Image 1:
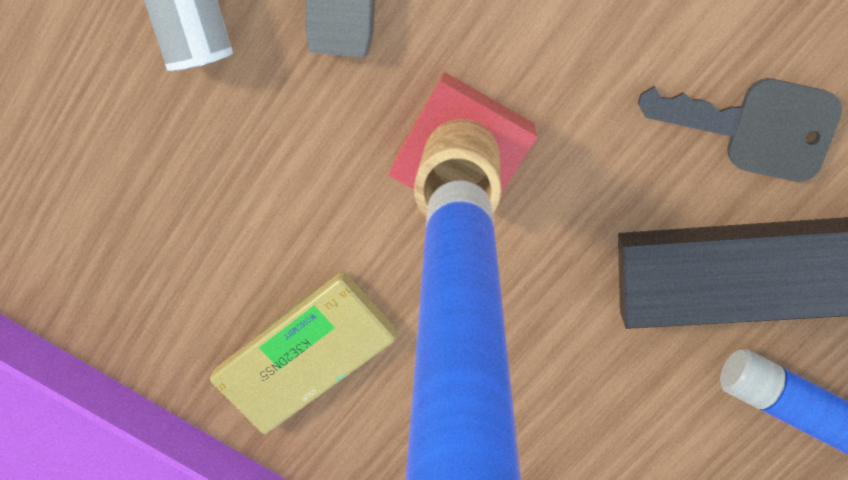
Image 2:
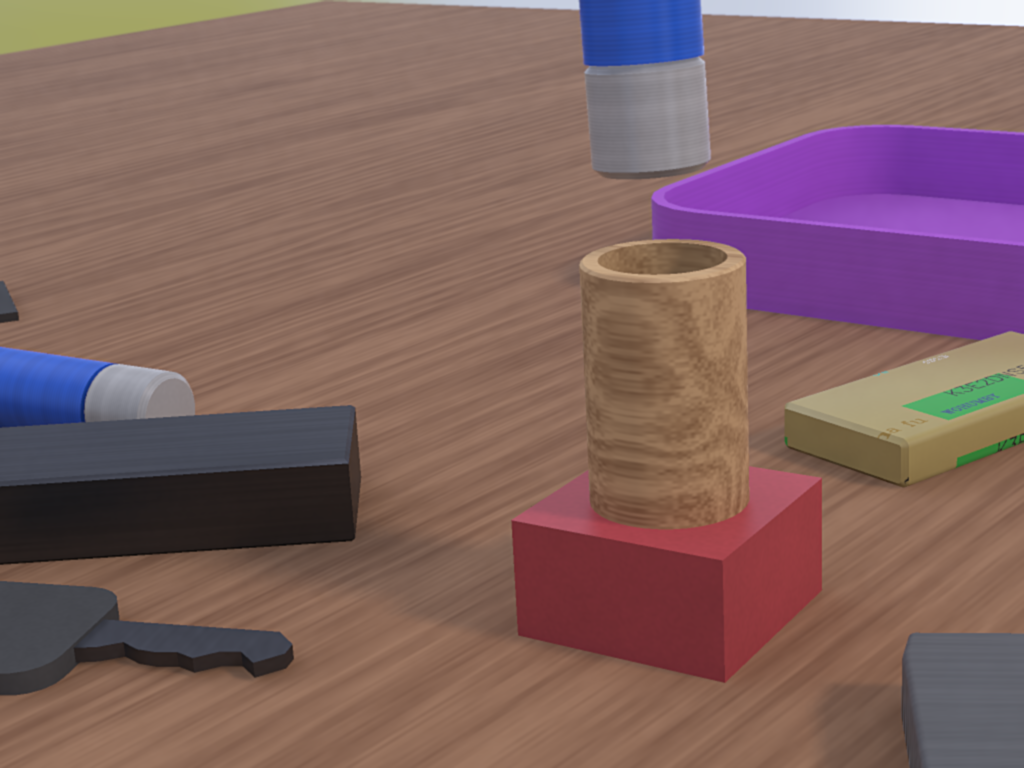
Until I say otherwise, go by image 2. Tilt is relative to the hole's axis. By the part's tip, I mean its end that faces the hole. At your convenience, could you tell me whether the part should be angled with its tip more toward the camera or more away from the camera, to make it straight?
Away

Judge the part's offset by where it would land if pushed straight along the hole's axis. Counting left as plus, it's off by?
1.0 mm

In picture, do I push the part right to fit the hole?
Yes

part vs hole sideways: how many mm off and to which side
1.0 mm, left

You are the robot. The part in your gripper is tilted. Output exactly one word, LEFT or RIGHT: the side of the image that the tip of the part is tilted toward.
RIGHT

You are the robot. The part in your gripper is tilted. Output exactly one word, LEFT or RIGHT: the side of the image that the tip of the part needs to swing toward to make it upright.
LEFT

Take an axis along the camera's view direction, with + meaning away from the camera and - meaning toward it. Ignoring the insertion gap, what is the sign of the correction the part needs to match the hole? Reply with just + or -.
-
